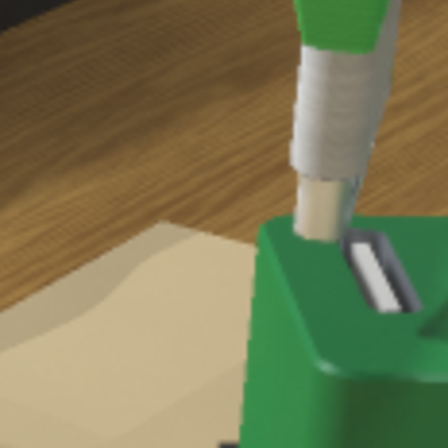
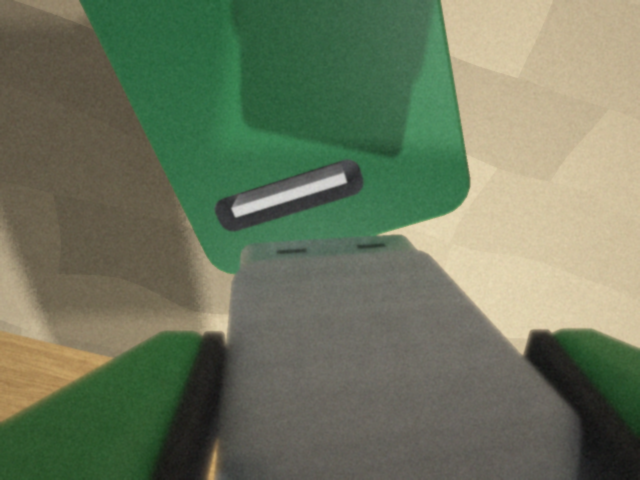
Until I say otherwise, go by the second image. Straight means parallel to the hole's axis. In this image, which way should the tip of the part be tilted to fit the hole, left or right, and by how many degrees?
Right, 8 degrees

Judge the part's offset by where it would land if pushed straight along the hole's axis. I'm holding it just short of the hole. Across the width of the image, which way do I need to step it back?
To the left.

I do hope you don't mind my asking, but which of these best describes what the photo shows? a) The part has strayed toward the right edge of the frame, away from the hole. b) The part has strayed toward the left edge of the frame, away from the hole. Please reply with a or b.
a

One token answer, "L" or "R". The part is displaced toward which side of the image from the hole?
R

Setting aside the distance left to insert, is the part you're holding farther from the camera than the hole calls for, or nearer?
Farther

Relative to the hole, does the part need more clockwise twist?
No.

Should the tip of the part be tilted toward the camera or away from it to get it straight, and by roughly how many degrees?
Toward the camera, 2°

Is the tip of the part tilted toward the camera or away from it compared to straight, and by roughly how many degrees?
Away from the camera, 2°
